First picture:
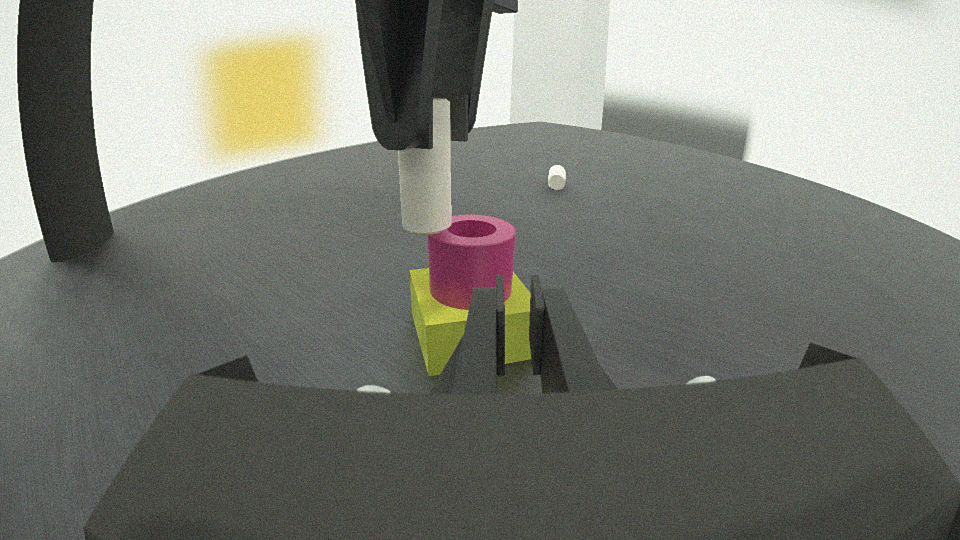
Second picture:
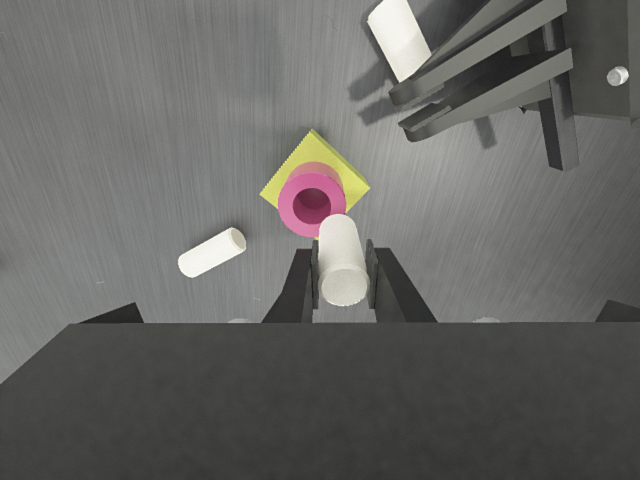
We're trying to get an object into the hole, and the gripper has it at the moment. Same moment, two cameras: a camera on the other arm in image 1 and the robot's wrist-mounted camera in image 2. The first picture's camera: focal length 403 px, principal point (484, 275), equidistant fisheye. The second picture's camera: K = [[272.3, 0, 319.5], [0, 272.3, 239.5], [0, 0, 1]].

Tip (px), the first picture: (427, 227)
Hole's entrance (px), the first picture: (471, 228)
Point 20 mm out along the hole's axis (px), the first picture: (472, 171)
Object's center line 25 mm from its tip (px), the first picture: (424, 153)
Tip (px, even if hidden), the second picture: (337, 230)
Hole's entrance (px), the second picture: (311, 206)
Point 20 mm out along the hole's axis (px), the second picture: (309, 225)
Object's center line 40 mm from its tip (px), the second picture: (343, 283)
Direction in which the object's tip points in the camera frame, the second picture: [0.01, -0.46, 0.89]
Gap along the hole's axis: 2 mm
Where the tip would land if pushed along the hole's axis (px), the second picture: (337, 228)
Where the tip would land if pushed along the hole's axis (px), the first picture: (427, 231)

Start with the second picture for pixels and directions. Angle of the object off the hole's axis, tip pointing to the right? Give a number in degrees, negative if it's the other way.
-1

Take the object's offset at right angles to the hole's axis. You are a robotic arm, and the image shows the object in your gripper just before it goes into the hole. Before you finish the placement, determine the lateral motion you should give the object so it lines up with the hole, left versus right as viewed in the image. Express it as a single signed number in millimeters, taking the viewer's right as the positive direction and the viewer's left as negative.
-12 mm

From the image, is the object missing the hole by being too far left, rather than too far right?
No

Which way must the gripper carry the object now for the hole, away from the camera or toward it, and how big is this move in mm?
Toward the camera, 10 mm.
